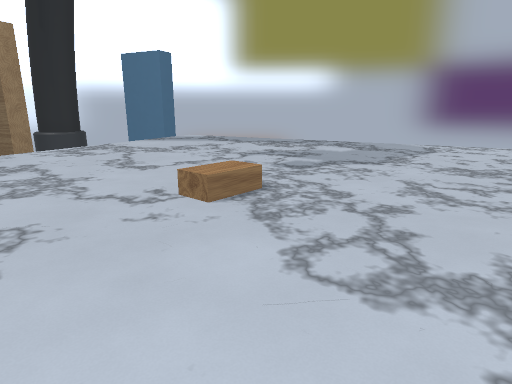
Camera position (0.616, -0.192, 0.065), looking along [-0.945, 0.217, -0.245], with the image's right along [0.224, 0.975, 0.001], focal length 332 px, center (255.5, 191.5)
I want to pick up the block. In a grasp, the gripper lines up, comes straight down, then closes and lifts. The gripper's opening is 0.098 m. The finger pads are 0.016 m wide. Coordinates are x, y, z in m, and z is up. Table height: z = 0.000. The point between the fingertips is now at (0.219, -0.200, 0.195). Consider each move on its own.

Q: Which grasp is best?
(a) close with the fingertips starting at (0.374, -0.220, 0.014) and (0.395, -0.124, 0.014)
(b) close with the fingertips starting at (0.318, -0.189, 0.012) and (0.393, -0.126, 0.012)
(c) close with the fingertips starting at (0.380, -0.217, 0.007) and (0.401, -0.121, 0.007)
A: (b)

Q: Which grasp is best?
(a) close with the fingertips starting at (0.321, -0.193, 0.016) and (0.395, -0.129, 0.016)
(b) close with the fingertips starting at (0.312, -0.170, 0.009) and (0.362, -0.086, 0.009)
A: (a)

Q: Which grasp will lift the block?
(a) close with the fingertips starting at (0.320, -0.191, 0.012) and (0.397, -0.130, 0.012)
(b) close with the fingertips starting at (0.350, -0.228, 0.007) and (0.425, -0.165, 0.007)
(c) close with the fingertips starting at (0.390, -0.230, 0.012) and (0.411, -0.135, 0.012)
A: (a)

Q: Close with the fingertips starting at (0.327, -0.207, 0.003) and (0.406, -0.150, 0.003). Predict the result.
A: It's held firmly, and lifts cleanly.
